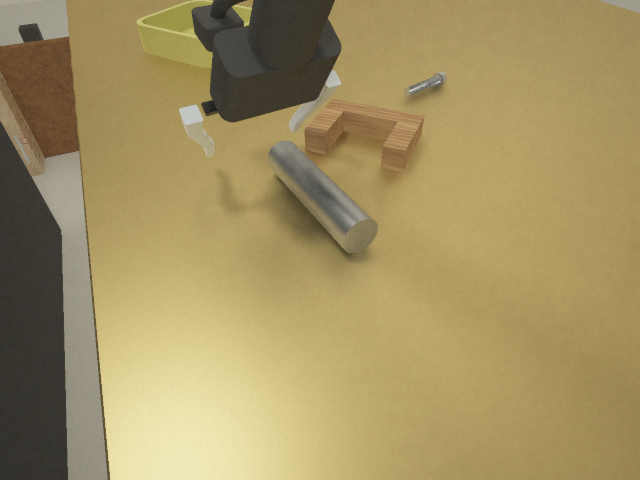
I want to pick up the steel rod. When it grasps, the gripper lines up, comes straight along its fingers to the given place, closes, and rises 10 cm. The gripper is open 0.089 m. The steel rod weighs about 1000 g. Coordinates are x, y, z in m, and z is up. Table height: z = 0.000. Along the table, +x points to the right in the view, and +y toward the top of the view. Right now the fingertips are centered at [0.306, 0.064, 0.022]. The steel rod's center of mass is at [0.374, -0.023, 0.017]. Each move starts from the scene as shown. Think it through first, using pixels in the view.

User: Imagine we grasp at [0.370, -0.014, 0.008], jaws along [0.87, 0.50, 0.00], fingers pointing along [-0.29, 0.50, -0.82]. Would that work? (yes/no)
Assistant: Open fingertips: [270, 209] and [352, 180]
Their height above the table: 0.008 m
Way in: clear.
The fingers overlap it by 0.036 m from their tips.
Width at the pads: 0.034 m
Once gripped, the pads press on it head-on.
Weight: about 1000 g
Center of mass: [317, 191]
The pads can hold that.
Answer: yes

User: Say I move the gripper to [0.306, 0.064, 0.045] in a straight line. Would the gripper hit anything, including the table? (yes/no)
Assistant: Path of the gripper's tip: [252, 139] to [250, 119]
Height above the table: 0.022 m to 0.045 m
Nothing is in the way.
Answer: no

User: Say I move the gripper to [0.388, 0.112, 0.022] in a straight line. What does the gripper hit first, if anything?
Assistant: Path of the gripper's tip: [252, 139] to [329, 116]
Height above the table: 0.022 m to 0.022 m
After 0.012 m, a finger hits the U-shaped block at [309, 124].
Answer: The U-shaped block

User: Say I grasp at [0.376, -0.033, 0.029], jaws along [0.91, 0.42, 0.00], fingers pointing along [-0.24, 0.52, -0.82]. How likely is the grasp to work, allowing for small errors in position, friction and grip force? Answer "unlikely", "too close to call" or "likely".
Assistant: Open fingertips: [271, 201] and [362, 174]
Their height above the table: 0.029 m
Way in: clear.
The fingers overlap it by 0.010 m from their tips.
They meet a corner or a slope.
That's too steep for friction to hold.
Answer: unlikely

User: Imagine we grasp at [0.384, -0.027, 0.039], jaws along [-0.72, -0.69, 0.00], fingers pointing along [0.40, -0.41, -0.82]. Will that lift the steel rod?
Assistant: Open fingertips: [289, 196] and [362, 155]
Their height above the table: 0.039 m
Way in: clear.
Between the pads: nothing. They close 0.002 m short of it.
Answer: No.
